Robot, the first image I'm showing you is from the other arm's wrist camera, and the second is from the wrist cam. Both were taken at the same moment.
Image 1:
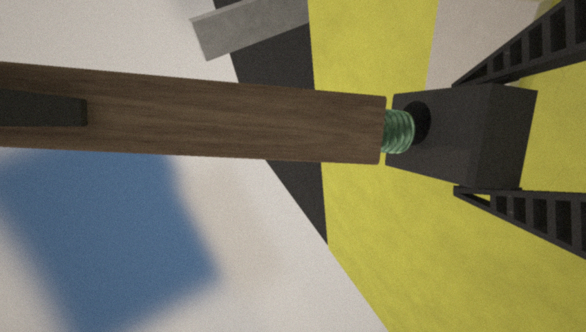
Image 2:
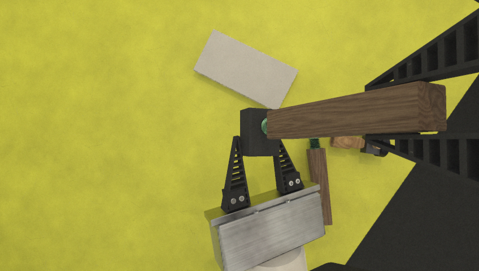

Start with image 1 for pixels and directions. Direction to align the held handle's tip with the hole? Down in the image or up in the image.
up

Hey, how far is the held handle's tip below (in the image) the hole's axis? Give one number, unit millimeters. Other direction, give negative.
3.6
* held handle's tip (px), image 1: [400, 132]
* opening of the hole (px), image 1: [413, 123]
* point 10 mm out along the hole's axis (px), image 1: [391, 121]
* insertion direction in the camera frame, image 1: [0.94, 0.02, 0.33]
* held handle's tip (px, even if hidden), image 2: [268, 126]
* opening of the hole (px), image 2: [269, 126]
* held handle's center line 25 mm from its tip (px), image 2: [285, 124]
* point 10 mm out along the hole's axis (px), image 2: [275, 125]
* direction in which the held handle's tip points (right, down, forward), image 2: [-0.39, 0.02, 0.92]
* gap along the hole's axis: 6.0 mm
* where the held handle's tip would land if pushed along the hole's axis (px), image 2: [265, 126]
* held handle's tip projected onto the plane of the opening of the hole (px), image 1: [413, 133]

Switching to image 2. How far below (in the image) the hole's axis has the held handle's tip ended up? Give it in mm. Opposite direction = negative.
0.2
